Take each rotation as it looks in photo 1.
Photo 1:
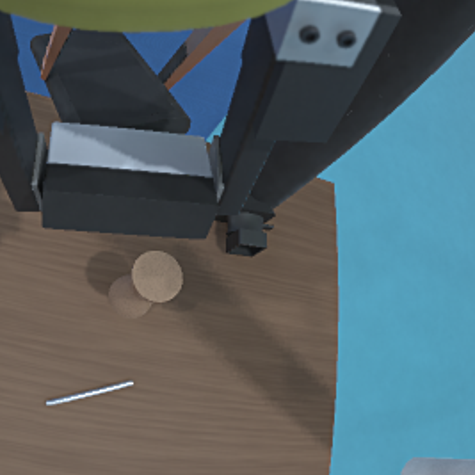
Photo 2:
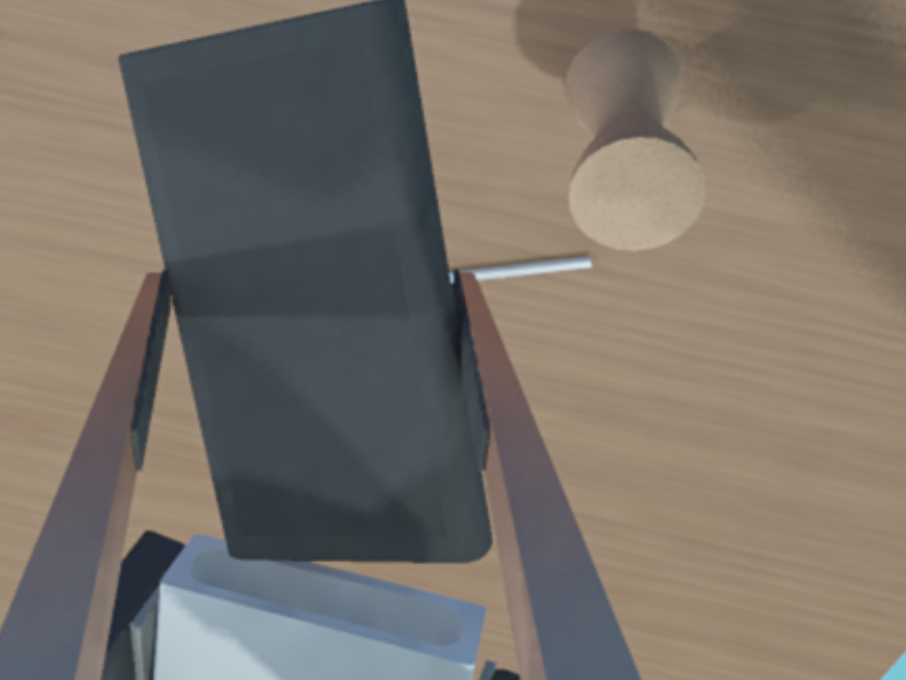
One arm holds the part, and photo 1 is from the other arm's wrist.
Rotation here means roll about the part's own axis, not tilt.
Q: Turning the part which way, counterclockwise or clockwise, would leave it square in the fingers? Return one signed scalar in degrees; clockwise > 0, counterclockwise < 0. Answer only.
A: 23
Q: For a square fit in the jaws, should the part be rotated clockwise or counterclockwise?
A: clockwise
